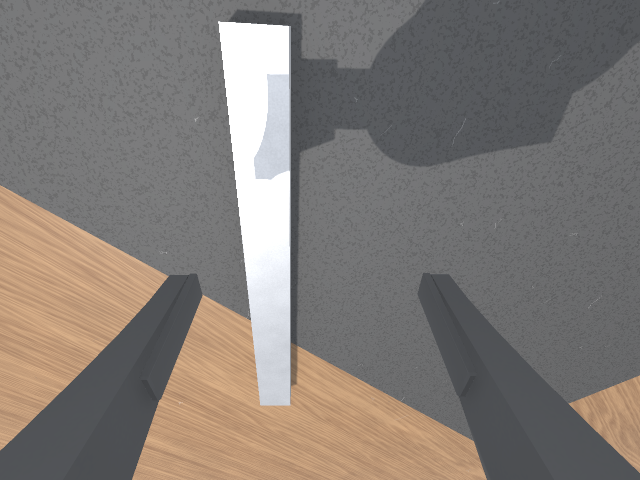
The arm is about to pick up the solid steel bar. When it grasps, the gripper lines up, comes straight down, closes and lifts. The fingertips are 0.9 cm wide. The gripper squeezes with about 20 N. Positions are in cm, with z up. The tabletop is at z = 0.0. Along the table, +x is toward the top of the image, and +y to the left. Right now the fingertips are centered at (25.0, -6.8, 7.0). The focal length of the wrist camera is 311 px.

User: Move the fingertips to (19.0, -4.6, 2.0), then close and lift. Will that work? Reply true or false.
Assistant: false
